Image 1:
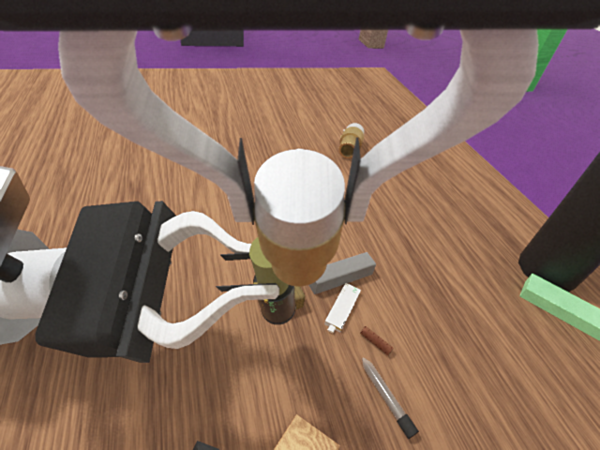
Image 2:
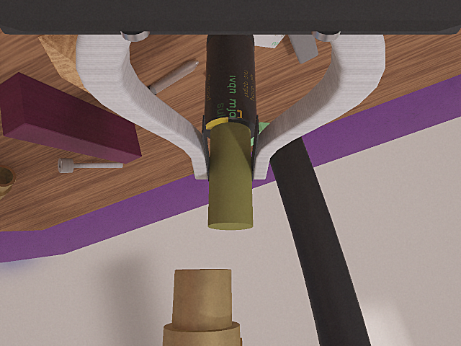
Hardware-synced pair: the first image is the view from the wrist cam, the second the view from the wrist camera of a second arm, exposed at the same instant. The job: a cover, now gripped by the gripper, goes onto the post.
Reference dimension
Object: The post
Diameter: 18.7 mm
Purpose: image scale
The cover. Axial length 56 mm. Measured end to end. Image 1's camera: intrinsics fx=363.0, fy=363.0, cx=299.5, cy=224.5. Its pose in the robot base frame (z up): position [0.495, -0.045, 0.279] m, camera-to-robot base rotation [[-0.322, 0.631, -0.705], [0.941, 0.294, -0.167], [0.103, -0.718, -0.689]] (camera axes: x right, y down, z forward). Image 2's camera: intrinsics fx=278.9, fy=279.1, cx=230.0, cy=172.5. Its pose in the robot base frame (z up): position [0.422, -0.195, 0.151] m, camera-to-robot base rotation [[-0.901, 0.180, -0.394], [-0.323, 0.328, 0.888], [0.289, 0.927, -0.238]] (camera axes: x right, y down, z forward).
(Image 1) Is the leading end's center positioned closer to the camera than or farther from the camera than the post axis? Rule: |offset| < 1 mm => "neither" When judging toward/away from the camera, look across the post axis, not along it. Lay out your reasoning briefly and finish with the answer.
Image 1: leading end at (299, 259), post at (267, 250)
Image 2: leading end at (203, 269), post at (230, 226)
Let g be the gap along the axis, d the offset away from image 1's camera, and s the offset to the right in image 1
s ≈ 14.1 mm
In image 1 it looks -6.6 mm out along the axis: 0.44 g + 0.9 d - 0.08 s = -6.6
In image 2 it looks 18.6 mm out along the axis: 0.99 g - 0.02 d + 0.16 s = 18.6
Solving: g = 16.2 mm, d = -14.0 mm
Answer: Closer
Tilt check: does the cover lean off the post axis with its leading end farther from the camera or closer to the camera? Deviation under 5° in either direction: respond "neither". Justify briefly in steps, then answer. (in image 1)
Leading end at (299, 259)
50 mm back along its center line: (299, 195)
If it were straight, that would be at (298, 196)
The difference has a component of 1.4 px farther from the camera
At about 2.59 px/mm, that's 1.4 / 2.59 = 0.5 mm
Its tail end leans asin(0.5 / 50) = 1° that way, so its leading end points closer to the camera
Answer: neither
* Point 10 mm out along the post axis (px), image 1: (266, 241)
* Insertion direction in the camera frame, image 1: [0.00, 0.49, 0.87]
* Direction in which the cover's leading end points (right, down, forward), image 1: [0.00, 0.50, 0.87]
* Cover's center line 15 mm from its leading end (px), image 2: (202, 306)
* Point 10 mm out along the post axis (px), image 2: (230, 251)
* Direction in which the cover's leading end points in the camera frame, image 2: [-0.01, -0.94, 0.34]
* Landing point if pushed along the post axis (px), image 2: (204, 232)
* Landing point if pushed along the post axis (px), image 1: (299, 273)
